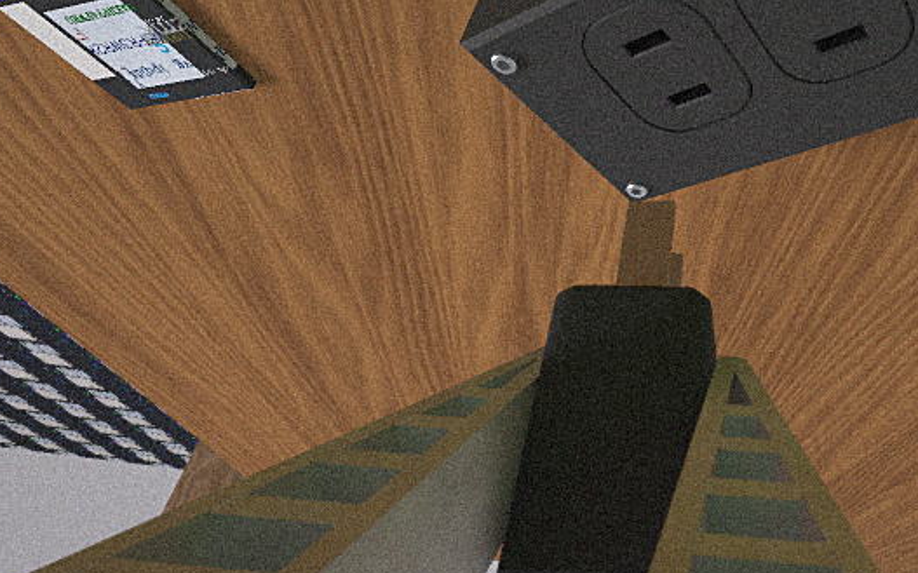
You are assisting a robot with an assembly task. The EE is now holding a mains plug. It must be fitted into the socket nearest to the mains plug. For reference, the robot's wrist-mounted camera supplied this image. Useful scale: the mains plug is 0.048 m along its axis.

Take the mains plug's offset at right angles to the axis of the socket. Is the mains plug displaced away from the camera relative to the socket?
Yes
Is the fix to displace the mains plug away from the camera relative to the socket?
No
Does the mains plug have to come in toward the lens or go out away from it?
in
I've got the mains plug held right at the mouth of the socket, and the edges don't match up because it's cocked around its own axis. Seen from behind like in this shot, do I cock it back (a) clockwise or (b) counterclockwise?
b
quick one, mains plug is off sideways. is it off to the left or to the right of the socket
to the right
